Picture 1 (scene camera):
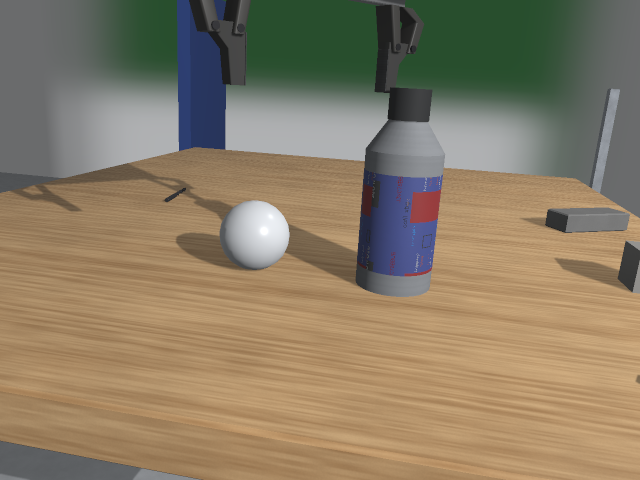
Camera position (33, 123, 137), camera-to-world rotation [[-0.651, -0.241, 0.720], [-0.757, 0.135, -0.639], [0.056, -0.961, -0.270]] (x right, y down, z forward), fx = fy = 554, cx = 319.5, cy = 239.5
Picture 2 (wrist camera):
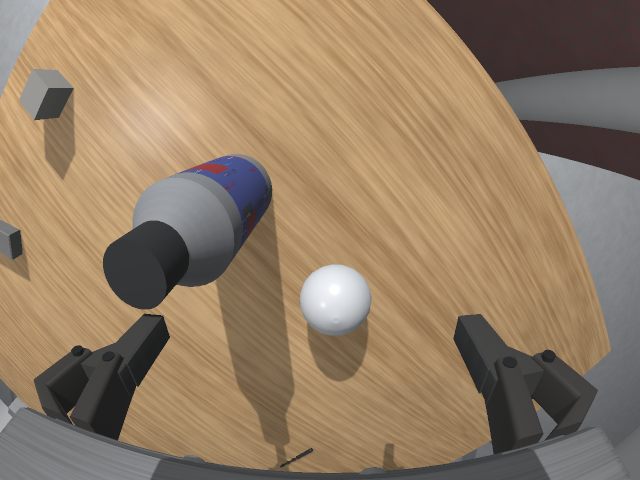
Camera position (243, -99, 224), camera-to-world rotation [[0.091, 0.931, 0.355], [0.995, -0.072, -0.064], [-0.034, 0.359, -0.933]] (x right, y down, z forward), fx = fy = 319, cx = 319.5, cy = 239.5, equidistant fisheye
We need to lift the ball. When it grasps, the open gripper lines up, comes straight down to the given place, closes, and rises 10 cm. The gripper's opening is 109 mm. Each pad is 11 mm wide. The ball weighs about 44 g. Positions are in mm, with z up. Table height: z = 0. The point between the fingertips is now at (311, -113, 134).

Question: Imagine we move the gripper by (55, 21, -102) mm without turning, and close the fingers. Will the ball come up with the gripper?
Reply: Yes.

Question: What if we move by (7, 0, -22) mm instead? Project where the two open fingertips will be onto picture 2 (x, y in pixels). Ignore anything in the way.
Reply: (191, 310) and (437, 310)

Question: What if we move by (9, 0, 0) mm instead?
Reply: (173, 344) and (452, 346)

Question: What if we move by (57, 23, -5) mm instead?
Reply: (254, 414) and (477, 405)

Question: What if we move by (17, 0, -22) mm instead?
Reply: (197, 328) and (435, 328)
